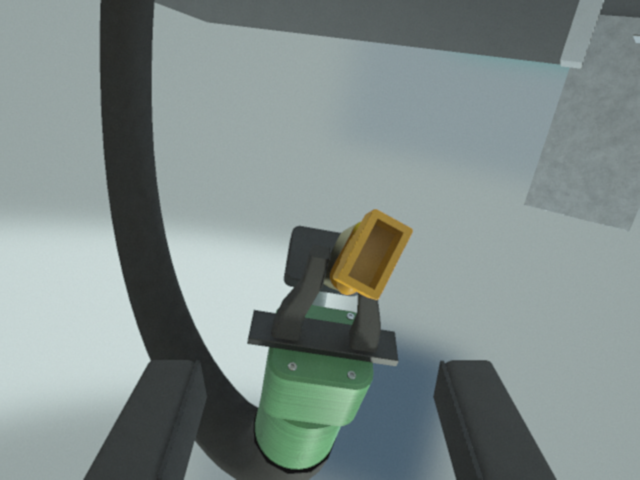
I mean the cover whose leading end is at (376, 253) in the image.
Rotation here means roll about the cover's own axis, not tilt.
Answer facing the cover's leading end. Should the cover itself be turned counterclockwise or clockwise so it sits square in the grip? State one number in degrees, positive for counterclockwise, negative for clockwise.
18.5

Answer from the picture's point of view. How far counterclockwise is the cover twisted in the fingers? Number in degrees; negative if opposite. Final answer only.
-18.5

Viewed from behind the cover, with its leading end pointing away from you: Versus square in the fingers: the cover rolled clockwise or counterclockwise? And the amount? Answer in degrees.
counterclockwise, 18.5 degrees
